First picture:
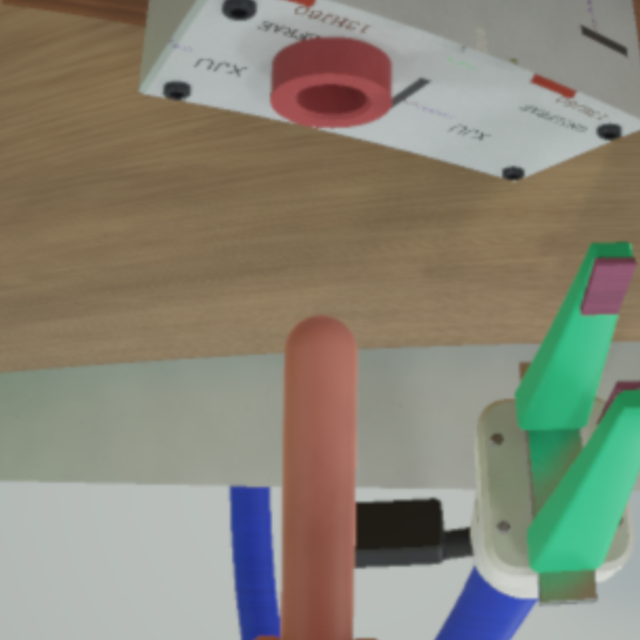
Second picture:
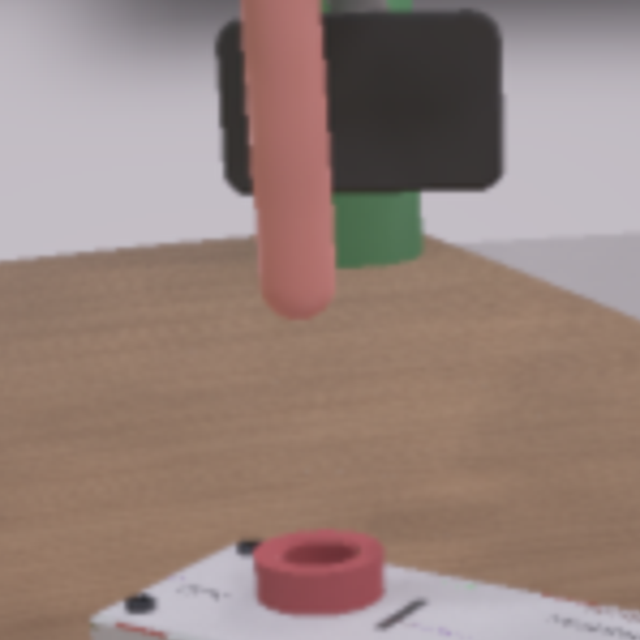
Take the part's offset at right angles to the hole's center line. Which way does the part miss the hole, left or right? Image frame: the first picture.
left
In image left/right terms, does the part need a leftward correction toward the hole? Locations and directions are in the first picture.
No
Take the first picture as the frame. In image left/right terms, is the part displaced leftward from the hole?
Yes
